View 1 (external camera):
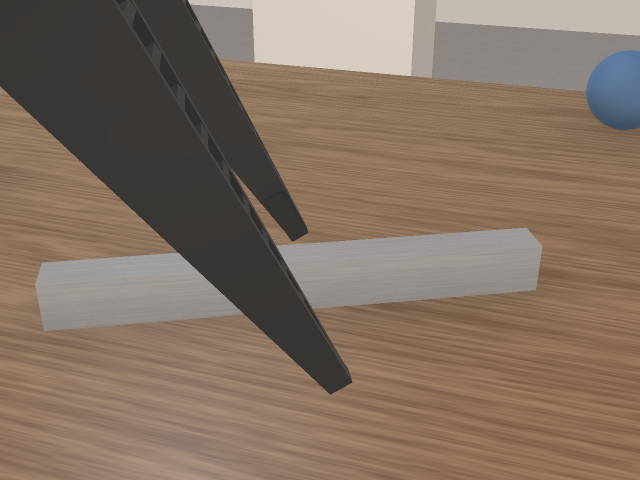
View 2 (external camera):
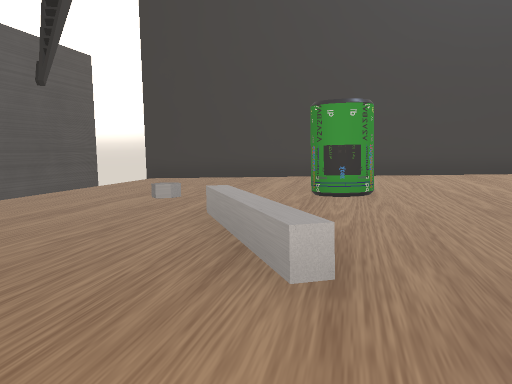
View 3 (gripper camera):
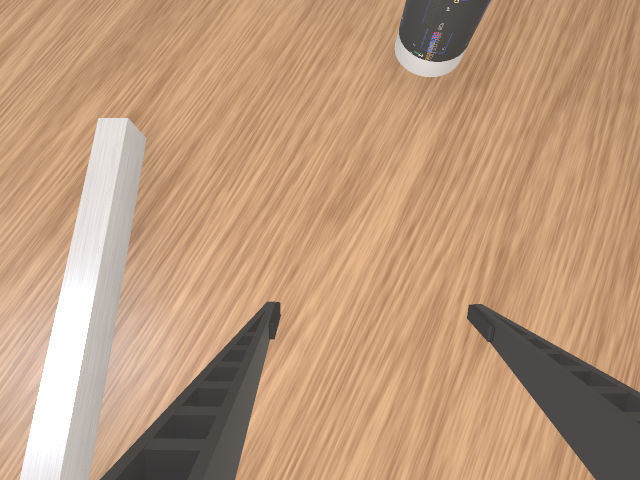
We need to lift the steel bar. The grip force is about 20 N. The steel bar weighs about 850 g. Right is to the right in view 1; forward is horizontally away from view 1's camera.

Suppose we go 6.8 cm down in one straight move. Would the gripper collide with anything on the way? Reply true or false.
false
